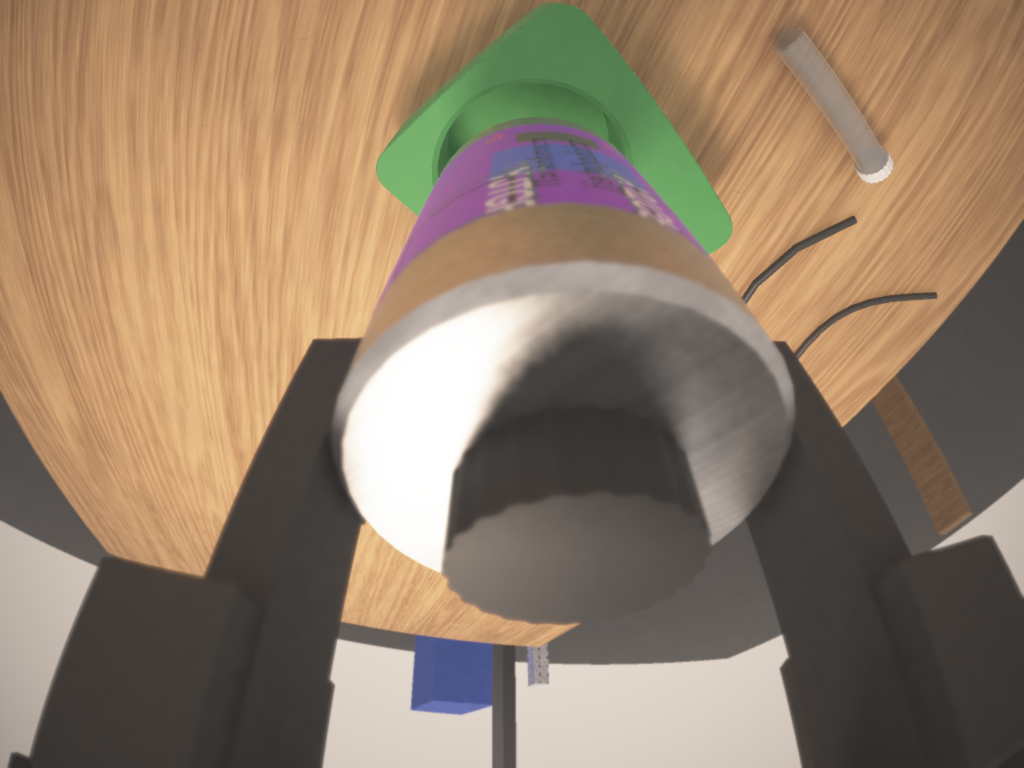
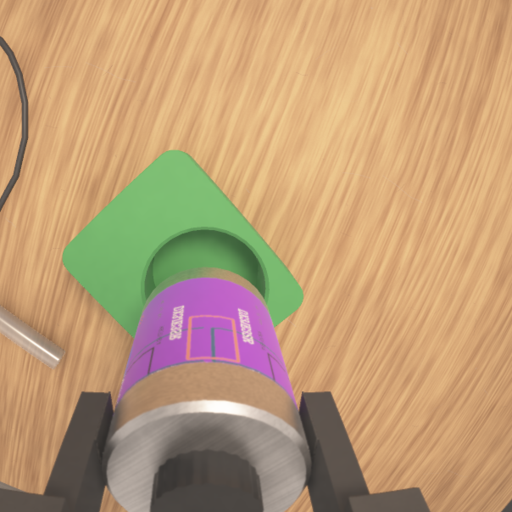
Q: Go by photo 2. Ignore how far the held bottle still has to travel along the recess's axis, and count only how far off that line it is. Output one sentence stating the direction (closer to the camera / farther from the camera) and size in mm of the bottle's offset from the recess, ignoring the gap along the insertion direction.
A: The bottle is 3.1 mm farther from the camera.
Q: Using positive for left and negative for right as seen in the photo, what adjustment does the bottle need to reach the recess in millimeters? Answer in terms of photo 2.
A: +0.7 mm
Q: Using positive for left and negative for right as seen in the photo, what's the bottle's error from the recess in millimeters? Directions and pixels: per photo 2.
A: -0.7 mm
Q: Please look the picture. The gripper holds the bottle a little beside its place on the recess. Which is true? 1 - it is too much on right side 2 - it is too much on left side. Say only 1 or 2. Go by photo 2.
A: 1
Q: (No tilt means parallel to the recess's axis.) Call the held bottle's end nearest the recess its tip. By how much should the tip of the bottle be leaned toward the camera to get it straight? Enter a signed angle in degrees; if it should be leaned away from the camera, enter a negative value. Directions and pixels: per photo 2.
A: -6°
